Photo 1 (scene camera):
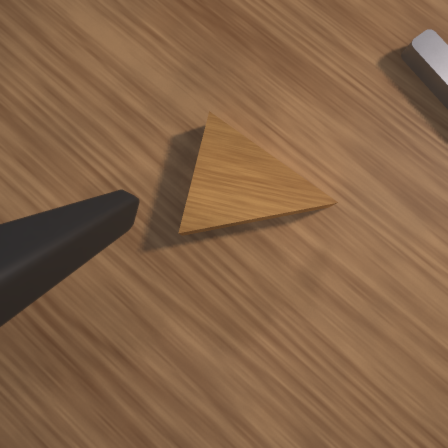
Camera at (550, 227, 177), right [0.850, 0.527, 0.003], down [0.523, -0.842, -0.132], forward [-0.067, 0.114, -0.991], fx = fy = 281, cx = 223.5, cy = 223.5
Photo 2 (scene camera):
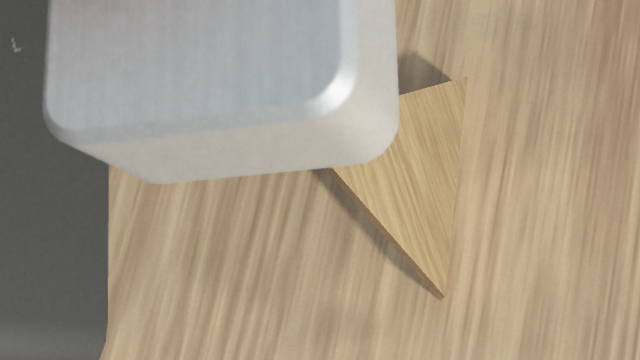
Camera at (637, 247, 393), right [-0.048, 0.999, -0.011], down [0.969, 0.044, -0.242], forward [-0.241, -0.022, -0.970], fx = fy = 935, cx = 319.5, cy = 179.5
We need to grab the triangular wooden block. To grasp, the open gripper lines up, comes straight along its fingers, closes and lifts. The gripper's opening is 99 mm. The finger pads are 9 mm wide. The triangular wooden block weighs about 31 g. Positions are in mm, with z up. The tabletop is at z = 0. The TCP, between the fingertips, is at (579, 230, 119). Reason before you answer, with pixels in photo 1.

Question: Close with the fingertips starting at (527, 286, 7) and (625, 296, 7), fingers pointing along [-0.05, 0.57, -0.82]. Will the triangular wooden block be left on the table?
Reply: Open fingertips: (241, 159) and (387, 230)
Their height above the table: 7 mm
Way in: a finger hits the triangular wooden block at (231, 167).
Answer: Yes
